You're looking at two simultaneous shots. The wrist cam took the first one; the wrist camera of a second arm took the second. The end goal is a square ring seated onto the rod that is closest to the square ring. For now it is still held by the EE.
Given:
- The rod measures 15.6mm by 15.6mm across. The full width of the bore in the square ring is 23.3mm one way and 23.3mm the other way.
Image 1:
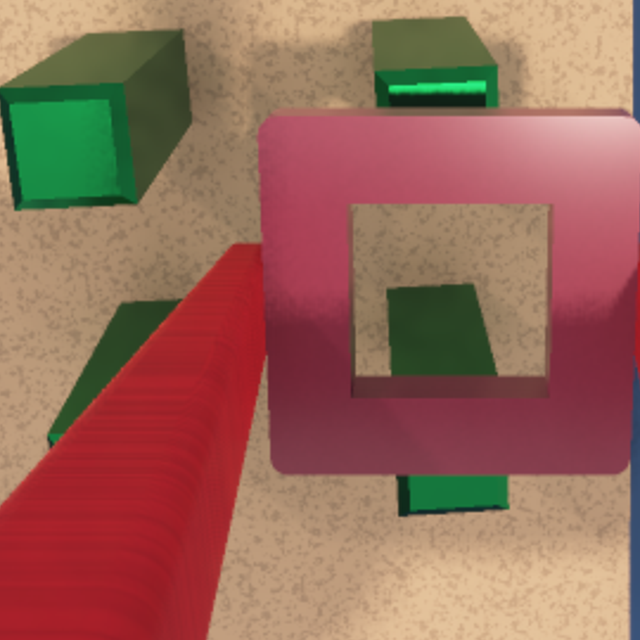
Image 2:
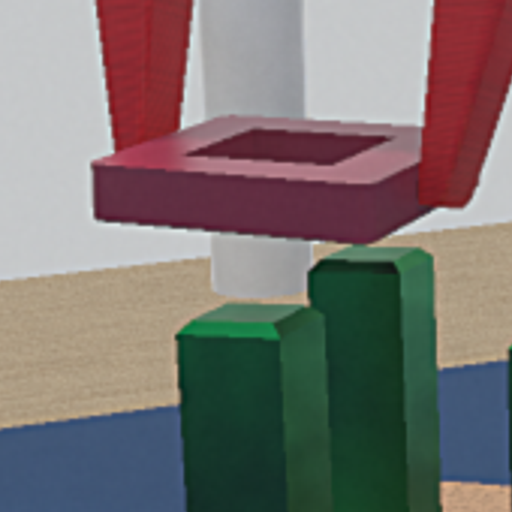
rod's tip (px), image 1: (439, 131)
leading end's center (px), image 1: (450, 284)
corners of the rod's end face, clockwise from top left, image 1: (388, 86), (485, 81), (488, 176), (393, 181)
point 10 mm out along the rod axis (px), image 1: (443, 147)
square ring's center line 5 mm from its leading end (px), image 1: (450, 295)
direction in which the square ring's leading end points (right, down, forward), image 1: [0.00, -0.27, 0.96]
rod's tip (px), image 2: (249, 312)
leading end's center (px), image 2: (291, 202)
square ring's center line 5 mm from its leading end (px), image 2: (290, 168)
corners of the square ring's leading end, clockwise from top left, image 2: (87, 221), (226, 165), (484, 184), (370, 246)
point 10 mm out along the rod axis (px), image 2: (245, 240)
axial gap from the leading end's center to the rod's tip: 12.8 mm
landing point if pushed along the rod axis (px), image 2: (295, 289)
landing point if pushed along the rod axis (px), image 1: (444, 255)
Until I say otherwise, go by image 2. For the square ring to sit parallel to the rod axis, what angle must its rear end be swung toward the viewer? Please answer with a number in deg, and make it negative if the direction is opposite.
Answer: -4
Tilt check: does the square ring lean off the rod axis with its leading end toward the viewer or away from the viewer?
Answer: away
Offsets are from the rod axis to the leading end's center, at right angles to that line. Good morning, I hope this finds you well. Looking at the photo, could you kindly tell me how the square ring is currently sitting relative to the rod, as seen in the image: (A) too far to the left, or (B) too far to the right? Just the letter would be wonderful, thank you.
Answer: B
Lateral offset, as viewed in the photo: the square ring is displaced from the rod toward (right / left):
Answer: Right
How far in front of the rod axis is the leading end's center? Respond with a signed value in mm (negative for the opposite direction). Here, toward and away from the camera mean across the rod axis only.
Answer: -14.8
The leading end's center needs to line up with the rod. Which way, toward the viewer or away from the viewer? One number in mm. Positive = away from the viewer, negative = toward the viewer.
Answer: -14.8
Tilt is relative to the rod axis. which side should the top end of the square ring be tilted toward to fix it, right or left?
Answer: left
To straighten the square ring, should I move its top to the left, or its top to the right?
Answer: Top to the left
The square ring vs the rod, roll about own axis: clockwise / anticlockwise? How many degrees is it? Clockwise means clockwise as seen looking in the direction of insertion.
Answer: clockwise, 2 degrees
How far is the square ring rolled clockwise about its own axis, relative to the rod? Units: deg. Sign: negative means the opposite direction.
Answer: 2
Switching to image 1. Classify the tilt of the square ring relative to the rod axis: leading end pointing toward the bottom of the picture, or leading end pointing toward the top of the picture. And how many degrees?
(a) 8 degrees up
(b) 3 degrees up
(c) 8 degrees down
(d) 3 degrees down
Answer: d
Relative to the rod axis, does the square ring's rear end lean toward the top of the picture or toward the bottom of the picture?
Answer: up
